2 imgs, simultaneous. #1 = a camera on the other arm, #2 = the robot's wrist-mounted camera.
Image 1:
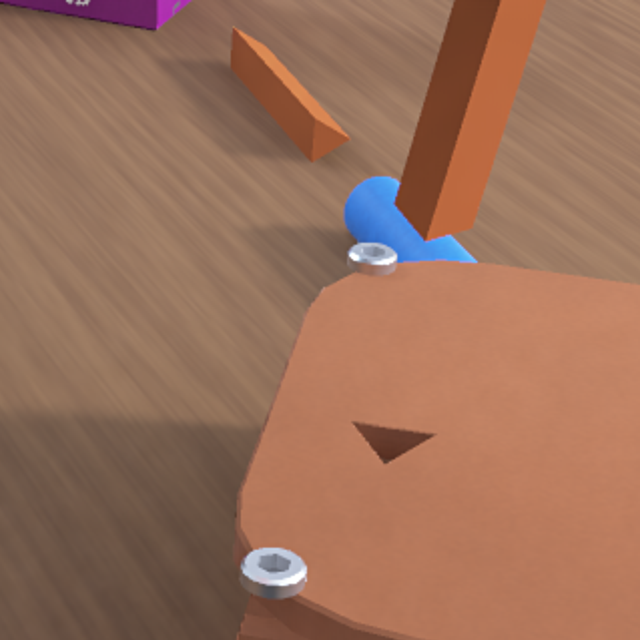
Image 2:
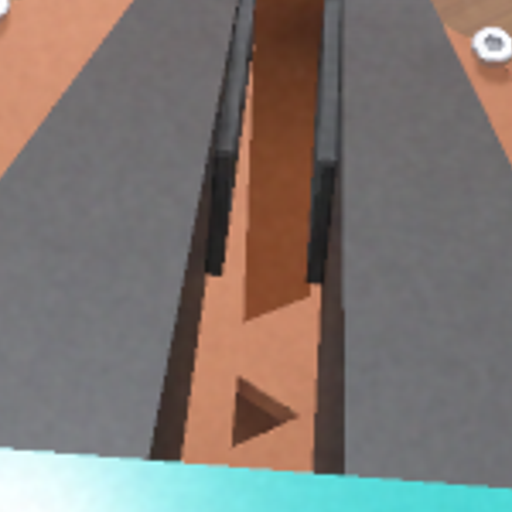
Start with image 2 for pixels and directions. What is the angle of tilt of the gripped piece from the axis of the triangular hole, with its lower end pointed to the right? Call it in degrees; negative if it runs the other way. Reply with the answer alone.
1.9
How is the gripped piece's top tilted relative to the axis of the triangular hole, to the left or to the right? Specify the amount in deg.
1.9° left
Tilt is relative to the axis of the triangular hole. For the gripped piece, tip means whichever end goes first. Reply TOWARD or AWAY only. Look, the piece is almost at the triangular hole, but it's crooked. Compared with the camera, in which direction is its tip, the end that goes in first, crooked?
TOWARD
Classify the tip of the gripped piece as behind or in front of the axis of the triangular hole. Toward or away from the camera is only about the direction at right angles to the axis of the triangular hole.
Behind
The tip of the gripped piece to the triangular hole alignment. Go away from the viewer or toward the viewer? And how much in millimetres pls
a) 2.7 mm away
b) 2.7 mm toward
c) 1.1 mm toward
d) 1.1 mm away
c
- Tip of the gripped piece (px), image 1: (430, 224)
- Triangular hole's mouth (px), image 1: (391, 439)
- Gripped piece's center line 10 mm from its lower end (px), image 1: (463, 119)
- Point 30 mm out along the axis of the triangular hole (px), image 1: (428, 138)
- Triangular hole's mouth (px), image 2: (256, 412)
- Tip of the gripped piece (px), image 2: (267, 294)
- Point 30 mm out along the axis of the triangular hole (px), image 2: (271, 261)
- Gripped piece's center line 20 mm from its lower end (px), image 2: (274, 149)
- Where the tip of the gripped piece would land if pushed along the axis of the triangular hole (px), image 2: (257, 403)
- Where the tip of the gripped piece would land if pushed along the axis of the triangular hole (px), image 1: (402, 441)
